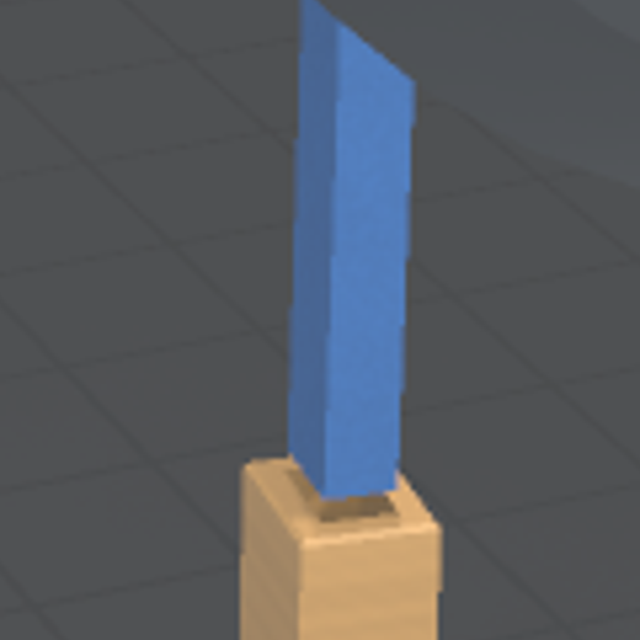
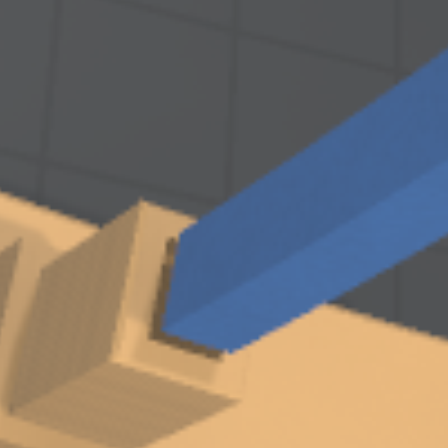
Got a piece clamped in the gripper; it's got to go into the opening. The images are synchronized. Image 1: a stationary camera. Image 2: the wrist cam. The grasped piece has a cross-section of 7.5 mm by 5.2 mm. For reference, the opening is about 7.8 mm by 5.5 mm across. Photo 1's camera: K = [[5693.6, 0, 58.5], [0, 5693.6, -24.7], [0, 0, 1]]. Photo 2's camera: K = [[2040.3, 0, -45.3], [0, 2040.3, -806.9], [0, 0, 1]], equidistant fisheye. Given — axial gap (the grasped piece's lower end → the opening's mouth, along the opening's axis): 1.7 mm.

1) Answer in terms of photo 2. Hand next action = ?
It's lined up and straight, so push it straight in.
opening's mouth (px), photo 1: [341, 491]
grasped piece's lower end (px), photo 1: [342, 470]
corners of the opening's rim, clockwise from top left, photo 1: [284, 470], [361, 460], [399, 513], [321, 523]
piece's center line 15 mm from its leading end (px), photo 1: [349, 268]
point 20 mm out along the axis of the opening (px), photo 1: [351, 223]
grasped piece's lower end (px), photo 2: [205, 292]
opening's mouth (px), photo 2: [194, 299]
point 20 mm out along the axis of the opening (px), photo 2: [354, 203]
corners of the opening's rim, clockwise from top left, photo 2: [167, 236], [239, 260], [221, 362], [147, 338]
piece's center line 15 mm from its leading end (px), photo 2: [324, 221]
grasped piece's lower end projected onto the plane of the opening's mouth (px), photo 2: [193, 299]
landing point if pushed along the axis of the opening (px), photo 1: [341, 492]
